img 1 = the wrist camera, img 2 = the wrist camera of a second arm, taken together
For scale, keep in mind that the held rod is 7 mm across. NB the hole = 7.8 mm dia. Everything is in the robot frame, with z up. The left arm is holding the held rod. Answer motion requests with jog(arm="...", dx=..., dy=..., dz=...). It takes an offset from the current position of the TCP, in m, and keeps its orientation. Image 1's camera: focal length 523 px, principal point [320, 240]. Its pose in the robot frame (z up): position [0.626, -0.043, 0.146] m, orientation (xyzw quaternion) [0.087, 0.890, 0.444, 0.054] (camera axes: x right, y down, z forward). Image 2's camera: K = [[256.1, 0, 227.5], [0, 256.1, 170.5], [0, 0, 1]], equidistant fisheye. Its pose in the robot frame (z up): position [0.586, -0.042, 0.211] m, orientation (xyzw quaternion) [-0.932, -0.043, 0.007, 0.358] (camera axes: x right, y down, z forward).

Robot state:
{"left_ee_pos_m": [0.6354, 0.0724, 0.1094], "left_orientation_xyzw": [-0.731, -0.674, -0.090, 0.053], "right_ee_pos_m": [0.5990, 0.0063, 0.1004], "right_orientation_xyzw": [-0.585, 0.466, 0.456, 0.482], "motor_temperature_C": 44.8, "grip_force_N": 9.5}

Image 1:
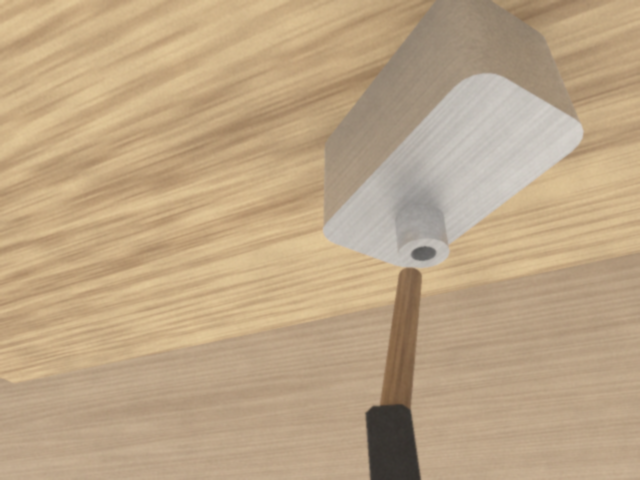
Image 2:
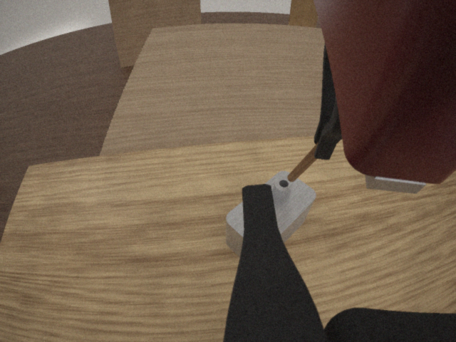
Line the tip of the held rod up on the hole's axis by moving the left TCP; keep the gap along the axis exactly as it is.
jog(arm="left", dx=-0.0047, dy=0.0004, dz=0.0000)
